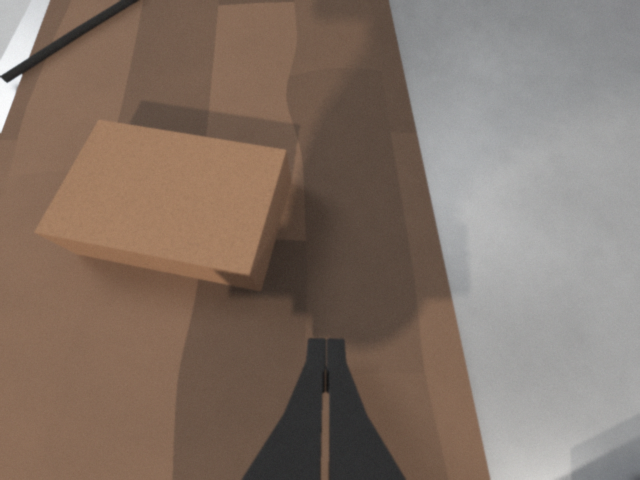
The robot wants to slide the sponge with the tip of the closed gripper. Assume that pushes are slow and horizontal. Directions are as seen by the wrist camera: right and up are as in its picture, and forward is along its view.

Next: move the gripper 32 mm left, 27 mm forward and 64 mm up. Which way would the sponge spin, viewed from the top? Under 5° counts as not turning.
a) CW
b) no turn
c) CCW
c

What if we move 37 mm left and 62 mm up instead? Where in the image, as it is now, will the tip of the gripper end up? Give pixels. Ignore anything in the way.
(242, 208)

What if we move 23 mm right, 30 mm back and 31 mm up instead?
(394, 287)

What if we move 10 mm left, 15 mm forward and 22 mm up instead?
(304, 293)

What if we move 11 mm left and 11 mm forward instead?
(302, 341)
